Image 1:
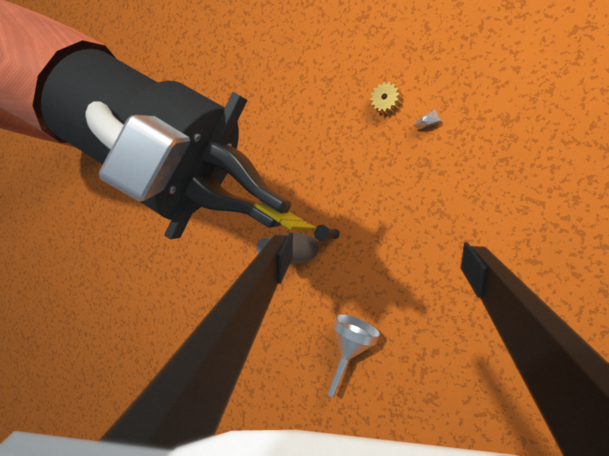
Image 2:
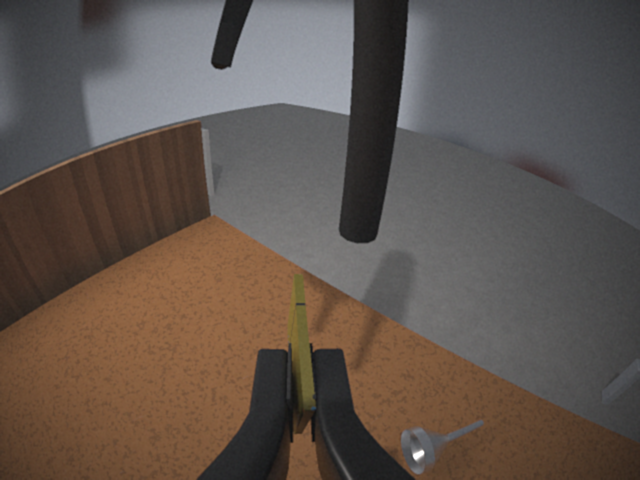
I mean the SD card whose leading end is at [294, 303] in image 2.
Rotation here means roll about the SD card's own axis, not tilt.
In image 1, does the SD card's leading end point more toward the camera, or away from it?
Toward

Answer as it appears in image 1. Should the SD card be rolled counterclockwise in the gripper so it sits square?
No

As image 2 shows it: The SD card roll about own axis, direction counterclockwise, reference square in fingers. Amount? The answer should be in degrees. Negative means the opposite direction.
-6
